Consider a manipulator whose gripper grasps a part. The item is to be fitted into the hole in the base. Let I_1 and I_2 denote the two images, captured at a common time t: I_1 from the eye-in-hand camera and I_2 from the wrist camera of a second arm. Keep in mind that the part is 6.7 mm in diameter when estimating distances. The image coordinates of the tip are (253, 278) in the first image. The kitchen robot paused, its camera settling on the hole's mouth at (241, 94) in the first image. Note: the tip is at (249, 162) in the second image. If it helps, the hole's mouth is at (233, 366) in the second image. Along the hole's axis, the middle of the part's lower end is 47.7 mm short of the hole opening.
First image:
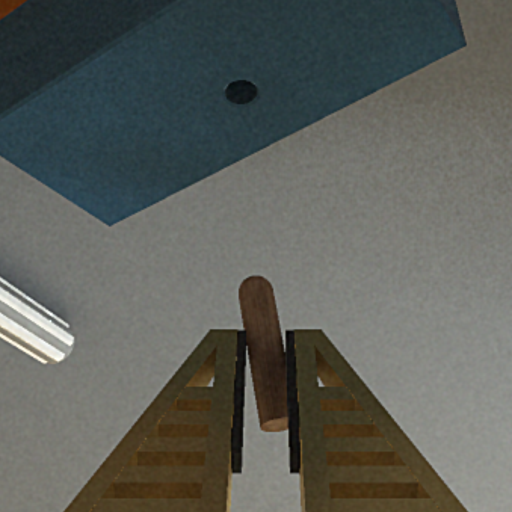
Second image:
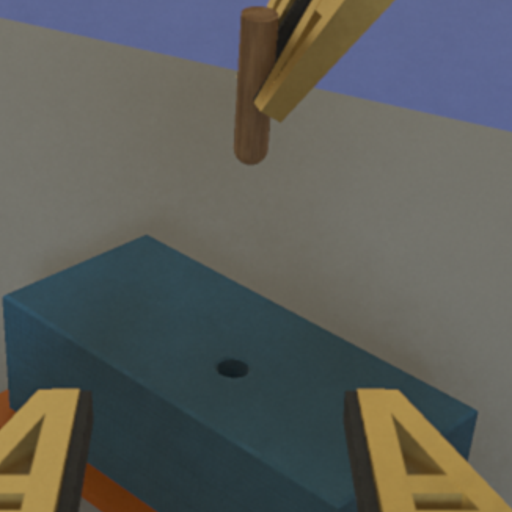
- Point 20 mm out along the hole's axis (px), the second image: (238, 287)
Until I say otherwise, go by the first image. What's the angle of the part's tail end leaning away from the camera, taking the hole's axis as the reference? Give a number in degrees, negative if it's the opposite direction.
+1
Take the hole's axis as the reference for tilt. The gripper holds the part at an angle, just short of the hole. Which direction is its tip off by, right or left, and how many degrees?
Left, 5 degrees
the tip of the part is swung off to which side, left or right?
left
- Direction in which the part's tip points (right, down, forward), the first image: [-0.16, -0.88, 0.44]
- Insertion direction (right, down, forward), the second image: [-0.05, 0.81, 0.59]
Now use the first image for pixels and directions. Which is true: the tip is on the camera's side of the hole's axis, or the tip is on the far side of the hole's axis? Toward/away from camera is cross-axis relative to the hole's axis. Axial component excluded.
Camera's side
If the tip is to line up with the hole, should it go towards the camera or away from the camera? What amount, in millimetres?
0.8 mm away
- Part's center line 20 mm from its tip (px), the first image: (270, 373)
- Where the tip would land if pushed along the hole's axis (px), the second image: (236, 365)
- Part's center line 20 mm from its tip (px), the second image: (256, 66)
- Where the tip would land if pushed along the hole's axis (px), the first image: (239, 91)
